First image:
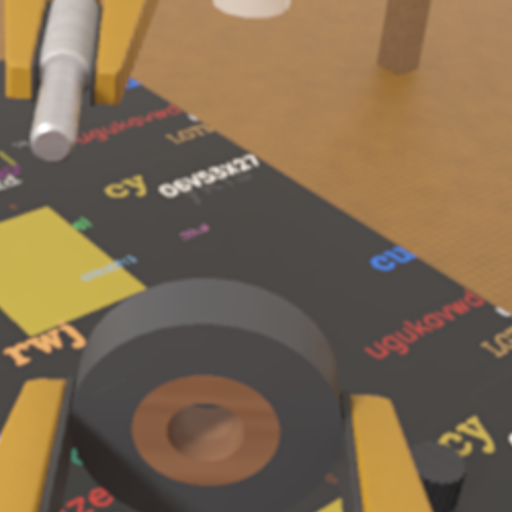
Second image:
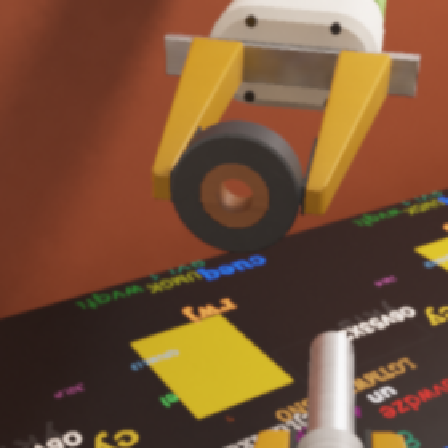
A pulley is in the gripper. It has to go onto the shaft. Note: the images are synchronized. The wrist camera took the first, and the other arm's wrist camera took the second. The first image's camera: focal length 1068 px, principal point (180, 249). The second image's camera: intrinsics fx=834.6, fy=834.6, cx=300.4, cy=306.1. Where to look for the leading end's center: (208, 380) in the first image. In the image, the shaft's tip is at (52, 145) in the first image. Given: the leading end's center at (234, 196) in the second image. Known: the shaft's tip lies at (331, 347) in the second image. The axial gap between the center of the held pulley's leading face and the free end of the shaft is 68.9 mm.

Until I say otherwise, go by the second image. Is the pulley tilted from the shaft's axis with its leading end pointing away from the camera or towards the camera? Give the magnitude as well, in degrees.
away, 1 degree
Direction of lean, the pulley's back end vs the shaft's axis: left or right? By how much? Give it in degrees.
right, 4 degrees
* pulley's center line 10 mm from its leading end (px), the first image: (205, 429)
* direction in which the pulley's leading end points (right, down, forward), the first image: [0.05, -0.55, 0.84]
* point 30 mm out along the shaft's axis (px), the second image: (333, 274)
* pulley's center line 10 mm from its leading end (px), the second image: (240, 181)
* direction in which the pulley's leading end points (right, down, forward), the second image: [-0.11, 0.53, -0.84]
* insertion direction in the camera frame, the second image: [-0.04, 0.53, -0.85]
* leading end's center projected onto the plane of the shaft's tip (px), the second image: (198, 337)
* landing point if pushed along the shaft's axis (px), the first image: (194, 146)
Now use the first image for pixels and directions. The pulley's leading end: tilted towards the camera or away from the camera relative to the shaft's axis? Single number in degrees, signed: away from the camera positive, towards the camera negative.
0
